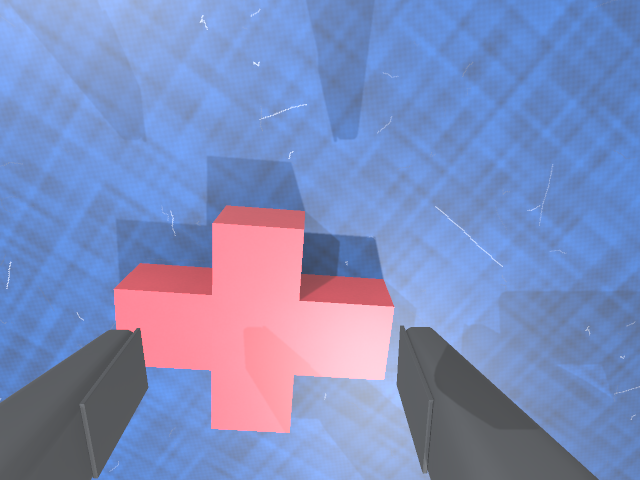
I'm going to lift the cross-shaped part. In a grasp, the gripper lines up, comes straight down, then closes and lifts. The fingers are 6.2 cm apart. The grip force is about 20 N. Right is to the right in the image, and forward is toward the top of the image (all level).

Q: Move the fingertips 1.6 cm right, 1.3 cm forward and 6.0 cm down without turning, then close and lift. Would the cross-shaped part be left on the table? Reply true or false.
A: true

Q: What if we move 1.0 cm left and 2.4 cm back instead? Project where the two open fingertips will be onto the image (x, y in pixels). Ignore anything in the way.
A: [116, 438] and [355, 435]

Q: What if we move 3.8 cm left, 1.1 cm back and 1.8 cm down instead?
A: [36, 357] and [252, 355]
